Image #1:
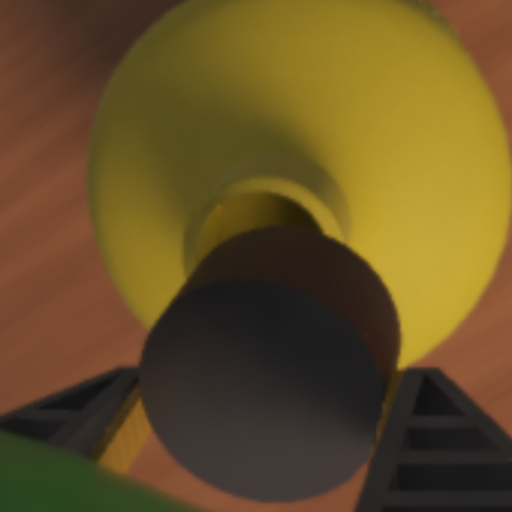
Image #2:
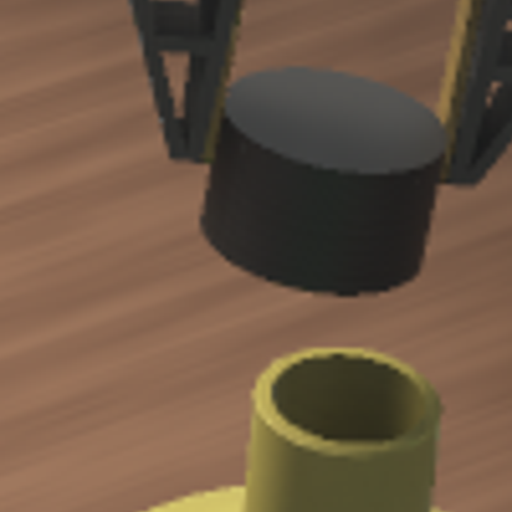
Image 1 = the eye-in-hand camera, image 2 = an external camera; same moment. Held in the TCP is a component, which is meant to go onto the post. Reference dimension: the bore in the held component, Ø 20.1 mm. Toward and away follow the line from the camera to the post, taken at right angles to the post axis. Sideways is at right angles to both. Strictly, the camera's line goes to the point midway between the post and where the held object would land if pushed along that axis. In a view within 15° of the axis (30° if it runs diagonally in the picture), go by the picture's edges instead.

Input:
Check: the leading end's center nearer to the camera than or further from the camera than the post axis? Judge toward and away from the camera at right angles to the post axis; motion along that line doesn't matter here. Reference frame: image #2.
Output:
Further
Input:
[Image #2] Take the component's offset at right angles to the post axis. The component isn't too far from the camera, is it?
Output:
Yes, it is.
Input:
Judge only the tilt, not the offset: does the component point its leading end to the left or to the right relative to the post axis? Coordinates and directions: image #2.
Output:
Left
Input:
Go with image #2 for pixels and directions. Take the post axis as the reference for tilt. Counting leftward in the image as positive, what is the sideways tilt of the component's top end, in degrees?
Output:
-5°
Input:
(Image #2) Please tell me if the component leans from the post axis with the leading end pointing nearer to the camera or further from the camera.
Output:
Nearer
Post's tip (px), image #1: x=262, y=257
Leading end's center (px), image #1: x=289, y=331
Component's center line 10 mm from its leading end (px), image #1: x=268, y=375
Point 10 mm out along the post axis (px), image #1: x=250, y=282
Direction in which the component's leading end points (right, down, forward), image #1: [0.01, -0.33, 0.94]
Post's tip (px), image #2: x=348, y=398
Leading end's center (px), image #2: x=310, y=241
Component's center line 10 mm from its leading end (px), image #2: x=327, y=156
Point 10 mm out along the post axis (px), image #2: x=356, y=319
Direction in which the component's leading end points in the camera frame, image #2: [-0.14, 0.92, 0.36]
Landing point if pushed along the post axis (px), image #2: x=297, y=381
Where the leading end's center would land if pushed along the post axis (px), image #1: x=305, y=282
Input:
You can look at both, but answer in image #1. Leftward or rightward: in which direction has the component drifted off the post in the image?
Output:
Rightward
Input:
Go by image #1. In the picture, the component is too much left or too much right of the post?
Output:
Too much right
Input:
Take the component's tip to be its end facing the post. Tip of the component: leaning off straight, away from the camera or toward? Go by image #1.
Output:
Toward
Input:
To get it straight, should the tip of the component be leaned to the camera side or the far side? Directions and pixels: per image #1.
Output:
Lean it 8° to the far side.
